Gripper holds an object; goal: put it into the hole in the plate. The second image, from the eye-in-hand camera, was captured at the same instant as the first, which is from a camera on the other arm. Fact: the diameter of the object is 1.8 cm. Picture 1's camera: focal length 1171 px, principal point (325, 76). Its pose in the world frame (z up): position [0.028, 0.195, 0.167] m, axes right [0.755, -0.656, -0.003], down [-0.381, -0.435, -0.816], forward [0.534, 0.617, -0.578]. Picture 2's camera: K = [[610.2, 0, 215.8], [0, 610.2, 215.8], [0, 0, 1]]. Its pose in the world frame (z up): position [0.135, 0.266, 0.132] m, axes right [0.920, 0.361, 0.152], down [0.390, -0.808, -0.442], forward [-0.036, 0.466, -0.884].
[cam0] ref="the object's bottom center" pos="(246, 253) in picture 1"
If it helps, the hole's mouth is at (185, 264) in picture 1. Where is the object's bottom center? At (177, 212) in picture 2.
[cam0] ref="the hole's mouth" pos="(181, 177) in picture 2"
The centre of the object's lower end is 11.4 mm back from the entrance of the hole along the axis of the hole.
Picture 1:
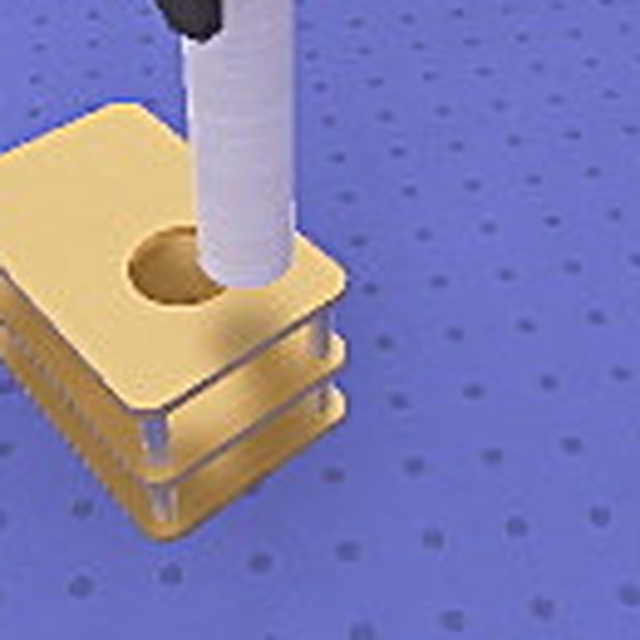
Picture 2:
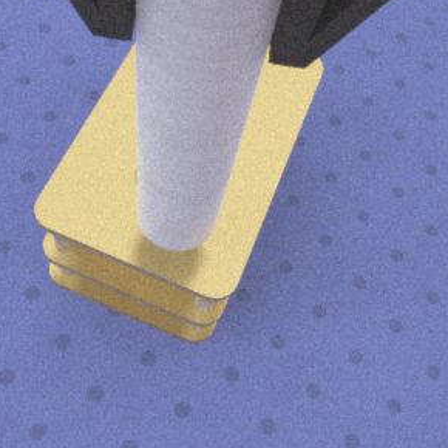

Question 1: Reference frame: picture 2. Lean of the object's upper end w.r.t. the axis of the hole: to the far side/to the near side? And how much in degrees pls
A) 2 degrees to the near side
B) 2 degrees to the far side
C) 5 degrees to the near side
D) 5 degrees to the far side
A

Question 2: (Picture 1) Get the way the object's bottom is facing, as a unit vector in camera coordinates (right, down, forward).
[-0.01, 0.79, 0.62]

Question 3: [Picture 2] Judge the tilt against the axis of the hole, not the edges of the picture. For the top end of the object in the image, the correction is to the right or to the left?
right

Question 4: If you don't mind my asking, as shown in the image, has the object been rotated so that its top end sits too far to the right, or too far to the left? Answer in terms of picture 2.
Its top end sits 2° too far to the left.

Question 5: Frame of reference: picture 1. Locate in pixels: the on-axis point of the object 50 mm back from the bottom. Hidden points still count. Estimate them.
(238, 39)

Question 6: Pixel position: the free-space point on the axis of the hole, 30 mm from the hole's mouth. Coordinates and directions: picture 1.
(173, 147)

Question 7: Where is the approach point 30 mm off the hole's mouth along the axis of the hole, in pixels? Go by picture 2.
(195, 104)

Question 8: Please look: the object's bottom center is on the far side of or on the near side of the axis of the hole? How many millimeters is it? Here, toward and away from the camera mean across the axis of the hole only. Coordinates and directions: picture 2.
near side, 15.8 mm

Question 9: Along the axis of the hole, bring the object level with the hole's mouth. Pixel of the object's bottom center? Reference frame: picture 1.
(249, 295)

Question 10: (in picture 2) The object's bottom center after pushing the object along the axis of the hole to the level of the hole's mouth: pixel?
(173, 234)

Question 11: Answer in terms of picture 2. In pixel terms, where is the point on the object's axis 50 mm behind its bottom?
(197, 71)

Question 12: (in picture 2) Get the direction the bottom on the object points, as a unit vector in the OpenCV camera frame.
[-0.12, 0.41, 0.90]

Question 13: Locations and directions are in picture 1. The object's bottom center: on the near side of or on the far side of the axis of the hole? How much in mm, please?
near side, 10.3 mm

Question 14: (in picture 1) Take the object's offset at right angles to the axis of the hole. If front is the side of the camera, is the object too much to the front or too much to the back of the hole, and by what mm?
Too much to the front, 10.3 mm.
